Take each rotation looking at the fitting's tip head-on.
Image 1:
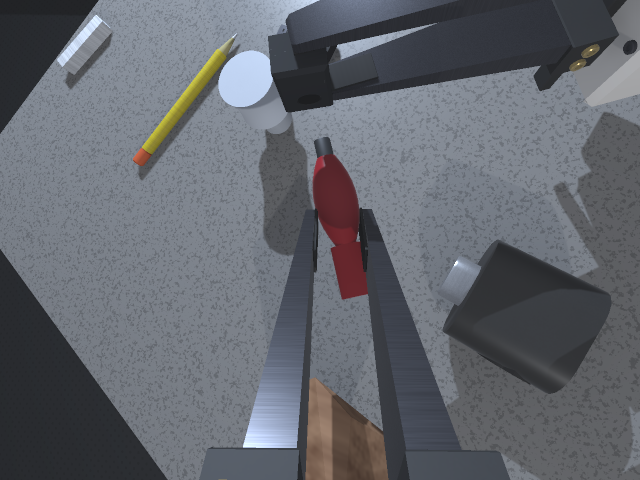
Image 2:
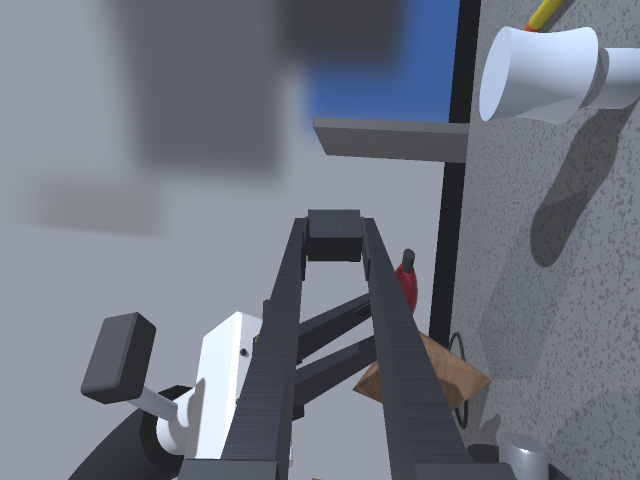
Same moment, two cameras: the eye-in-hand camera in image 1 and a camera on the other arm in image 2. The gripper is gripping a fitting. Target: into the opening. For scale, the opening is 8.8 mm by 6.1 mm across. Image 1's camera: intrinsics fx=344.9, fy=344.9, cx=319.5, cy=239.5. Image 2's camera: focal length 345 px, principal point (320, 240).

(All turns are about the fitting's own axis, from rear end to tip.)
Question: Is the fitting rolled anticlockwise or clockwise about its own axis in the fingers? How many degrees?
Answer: clockwise, 1°
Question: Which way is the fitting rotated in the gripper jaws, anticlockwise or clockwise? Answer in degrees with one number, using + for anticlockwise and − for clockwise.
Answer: -1
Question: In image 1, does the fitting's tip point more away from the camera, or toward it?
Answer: away
